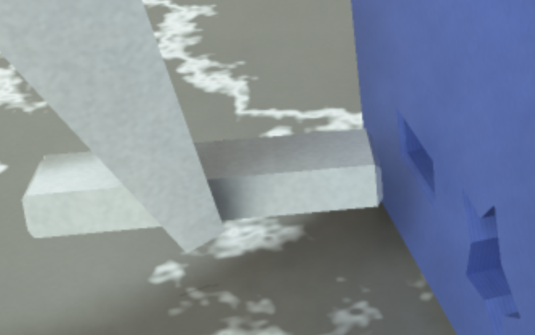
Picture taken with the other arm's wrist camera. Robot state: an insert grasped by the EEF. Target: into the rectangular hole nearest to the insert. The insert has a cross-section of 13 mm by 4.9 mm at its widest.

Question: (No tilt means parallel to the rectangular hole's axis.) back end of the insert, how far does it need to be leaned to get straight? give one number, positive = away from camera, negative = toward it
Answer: -8°

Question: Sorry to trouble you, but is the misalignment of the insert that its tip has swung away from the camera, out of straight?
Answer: No

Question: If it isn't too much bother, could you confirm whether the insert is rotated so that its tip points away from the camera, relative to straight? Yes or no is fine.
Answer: No

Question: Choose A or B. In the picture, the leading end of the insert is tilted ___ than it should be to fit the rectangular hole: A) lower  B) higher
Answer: A
